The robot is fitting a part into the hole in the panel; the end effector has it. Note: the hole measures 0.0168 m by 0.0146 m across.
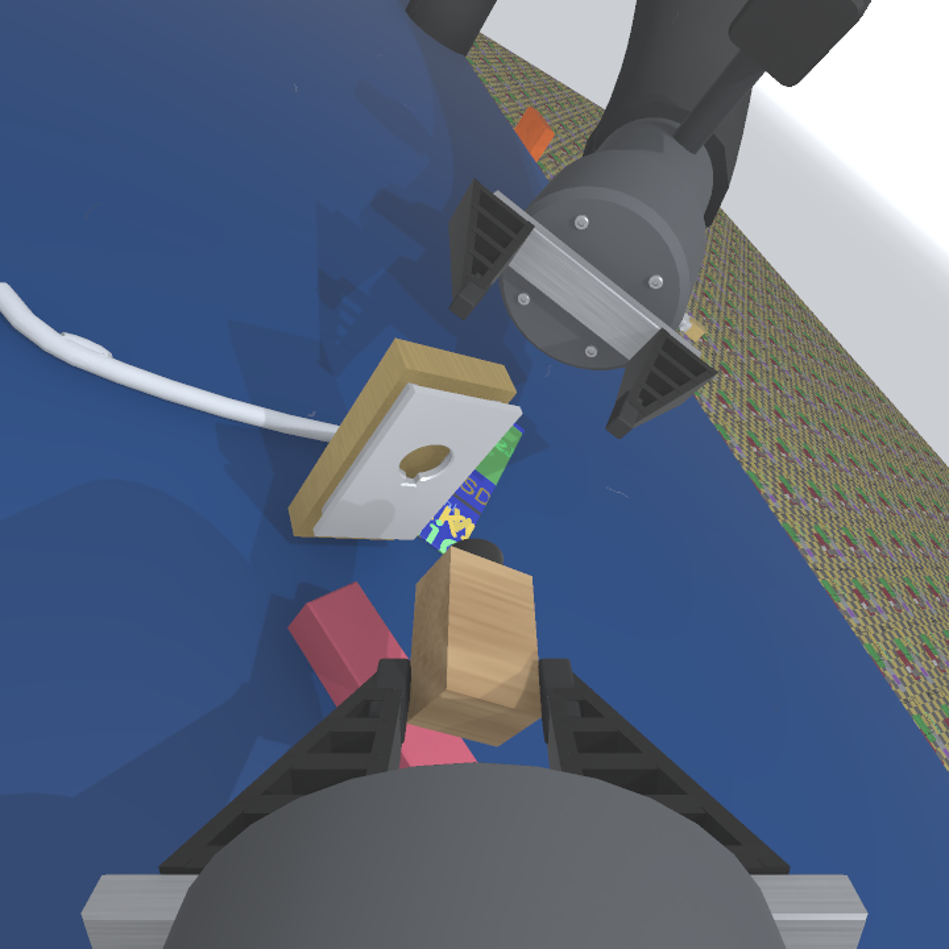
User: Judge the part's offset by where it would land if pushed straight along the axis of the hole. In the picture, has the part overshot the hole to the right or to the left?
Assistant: It has overshot to the right.
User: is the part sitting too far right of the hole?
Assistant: yes
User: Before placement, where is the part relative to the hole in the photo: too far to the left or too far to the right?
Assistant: It's too far to the right.
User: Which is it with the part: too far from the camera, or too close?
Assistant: Too close to the camera, 4 mm.
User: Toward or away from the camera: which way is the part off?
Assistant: Toward the camera
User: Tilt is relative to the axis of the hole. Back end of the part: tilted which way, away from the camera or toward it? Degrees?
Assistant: Toward the camera, 14°
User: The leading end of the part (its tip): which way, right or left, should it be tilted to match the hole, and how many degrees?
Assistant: Left, 16°
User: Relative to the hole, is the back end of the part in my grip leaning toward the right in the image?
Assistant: No
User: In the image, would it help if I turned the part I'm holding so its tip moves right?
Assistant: No
